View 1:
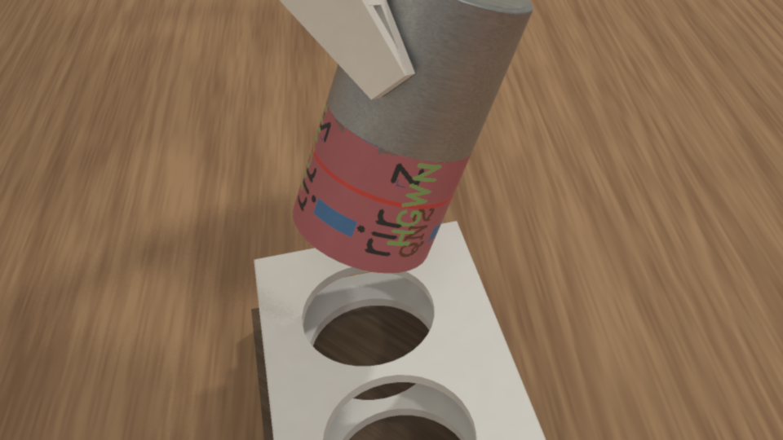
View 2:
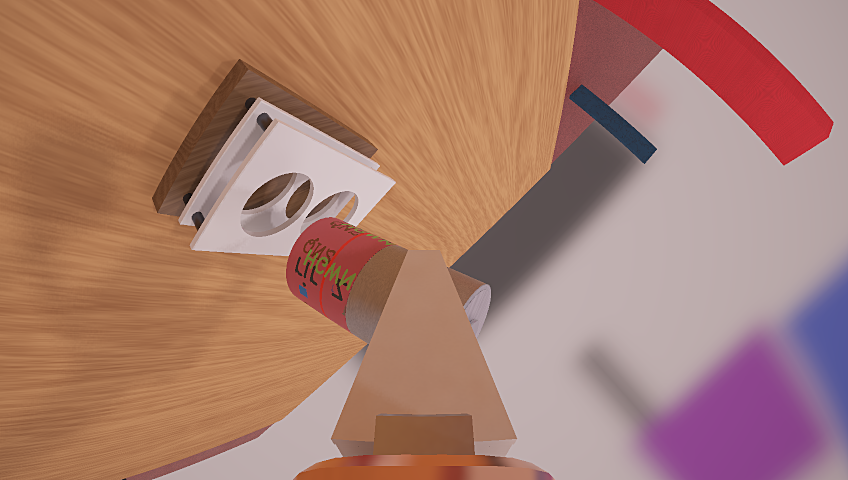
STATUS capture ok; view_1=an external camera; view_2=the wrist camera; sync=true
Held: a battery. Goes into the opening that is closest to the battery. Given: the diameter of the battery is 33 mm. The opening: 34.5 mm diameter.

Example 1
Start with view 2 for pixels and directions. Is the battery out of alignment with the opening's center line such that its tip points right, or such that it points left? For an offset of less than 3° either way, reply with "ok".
Left

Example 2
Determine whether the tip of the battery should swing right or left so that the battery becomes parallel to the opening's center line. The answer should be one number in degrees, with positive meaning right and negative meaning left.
18

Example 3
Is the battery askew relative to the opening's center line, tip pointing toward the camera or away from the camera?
Away

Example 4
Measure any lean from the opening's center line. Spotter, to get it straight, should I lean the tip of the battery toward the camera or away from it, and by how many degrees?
Toward the camera, 17°

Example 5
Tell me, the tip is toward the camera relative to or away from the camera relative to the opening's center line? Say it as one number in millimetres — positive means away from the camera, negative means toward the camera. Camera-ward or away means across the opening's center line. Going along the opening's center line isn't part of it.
0
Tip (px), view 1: (361, 229)
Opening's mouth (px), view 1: (368, 312)
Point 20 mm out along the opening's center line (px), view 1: (361, 258)
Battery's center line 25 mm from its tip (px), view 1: (395, 136)
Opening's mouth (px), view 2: (278, 206)
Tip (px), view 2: (320, 259)
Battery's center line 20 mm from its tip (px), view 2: (360, 281)
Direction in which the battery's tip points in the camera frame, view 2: [-0.83, -0.34, 0.44]
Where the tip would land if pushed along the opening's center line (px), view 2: (280, 205)
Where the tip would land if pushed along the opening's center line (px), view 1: (371, 314)

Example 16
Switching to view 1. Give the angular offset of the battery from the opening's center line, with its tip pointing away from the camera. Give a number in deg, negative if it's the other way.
-9
